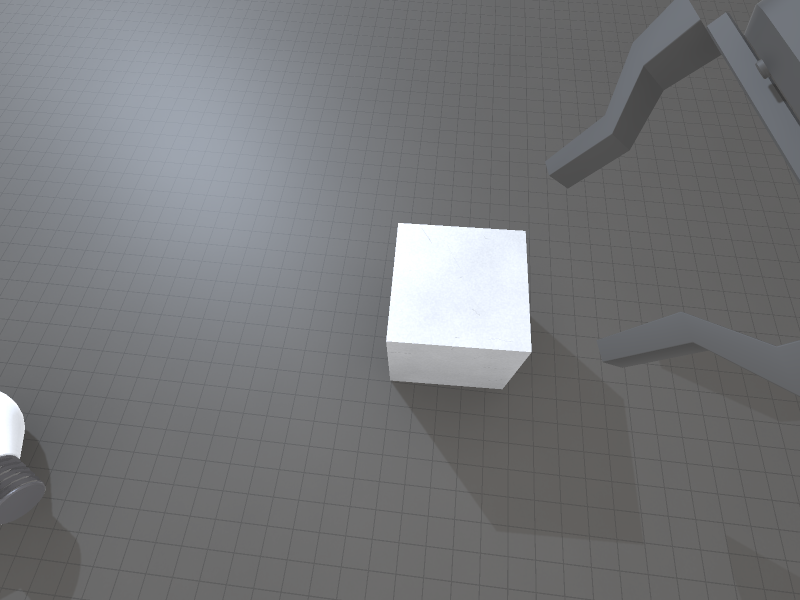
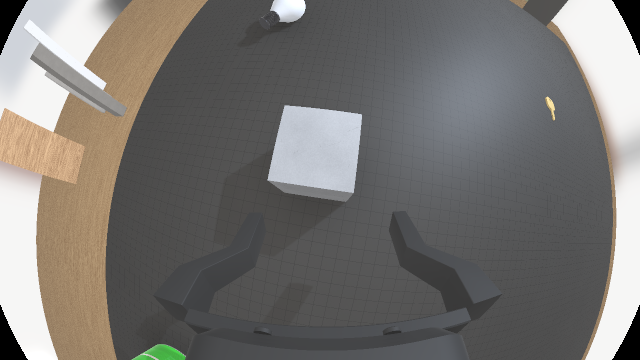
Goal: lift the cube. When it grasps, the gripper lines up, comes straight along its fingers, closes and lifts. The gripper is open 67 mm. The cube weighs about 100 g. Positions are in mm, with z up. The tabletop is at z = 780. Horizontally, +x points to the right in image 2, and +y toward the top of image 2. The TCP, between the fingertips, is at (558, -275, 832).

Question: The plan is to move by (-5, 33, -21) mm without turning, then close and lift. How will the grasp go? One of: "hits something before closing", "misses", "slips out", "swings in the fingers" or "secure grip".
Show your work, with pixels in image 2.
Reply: Open fingertips: (268, 172) and (371, 171)
Their height above the table: 31 mm
Way in: clear.
The fingers overlap it by 24 mm from their tips.
Width at the pads: 49 mm
Once gripped, the pads press on it head-on.
Weight: about 100 g
Center of mass: (318, 157)
The pads can hold that.
Answer: secure grip
